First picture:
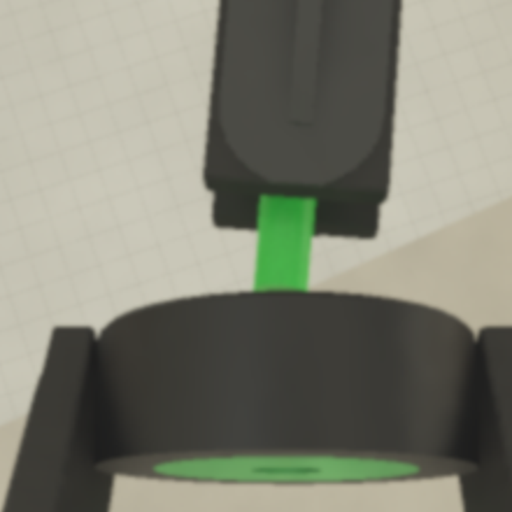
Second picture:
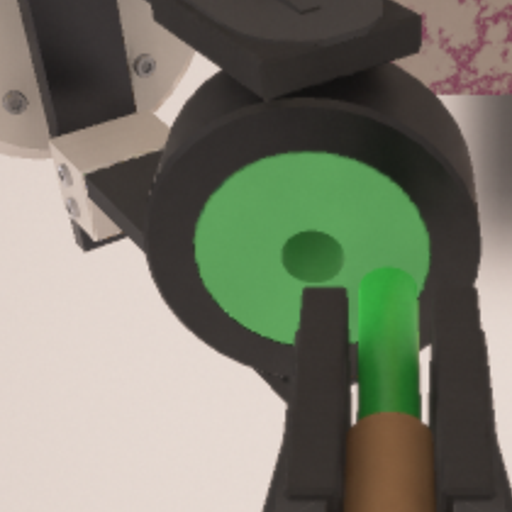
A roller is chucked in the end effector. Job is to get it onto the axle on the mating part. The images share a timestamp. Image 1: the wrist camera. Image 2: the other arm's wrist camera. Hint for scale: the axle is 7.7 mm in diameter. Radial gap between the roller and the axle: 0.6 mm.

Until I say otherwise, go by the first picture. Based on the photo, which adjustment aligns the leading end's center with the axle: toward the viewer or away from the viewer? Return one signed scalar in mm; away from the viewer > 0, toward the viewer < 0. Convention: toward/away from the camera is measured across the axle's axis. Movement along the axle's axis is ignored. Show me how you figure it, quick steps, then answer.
The first picture: leading end at (286, 338), axle at (280, 292)
The second picture: leading end at (312, 257), axle at (388, 289)
Let g be the gap along the axis, d the offset away from the first picture's camera, and s the offset to the right in the first picture
s ≈ 1.3 mm
In the first picture it looks 5.6 mm out along the axis: 0.96 g + 0.27 d = 5.6
In the second picture it looks -10.4 mm across the axis (right is positive): 1.0 d + 0.02 s = -10.4
Solving: g = 8.8 mm, d = -10.4 mm
Answer: 10.4
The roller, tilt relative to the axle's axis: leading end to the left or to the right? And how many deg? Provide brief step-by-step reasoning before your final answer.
Leading end at (286, 338)
10 mm back along its center line: (286, 416)
If it were straight, that would be at (280, 415)
The difference has a component of 6.1 px to the right
At about 7.95 px/mm, that's 6.1 / 7.95 = 0.8 mm
Its tail end leans asin(0.8 / 10) = 5° that way, so its leading end points to the left
Answer: 5° left
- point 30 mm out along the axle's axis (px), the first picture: (262, 508)
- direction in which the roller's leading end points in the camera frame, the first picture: [0.00, -0.99, 0.14]
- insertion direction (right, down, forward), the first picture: [0.08, -0.99, 0.14]
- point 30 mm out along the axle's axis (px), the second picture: (386, 160)
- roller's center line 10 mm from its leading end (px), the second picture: (316, 218)
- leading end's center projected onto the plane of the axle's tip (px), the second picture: (310, 298)
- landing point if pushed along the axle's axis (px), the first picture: (291, 271)
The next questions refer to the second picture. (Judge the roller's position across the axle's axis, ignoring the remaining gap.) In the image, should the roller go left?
No
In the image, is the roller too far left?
Yes
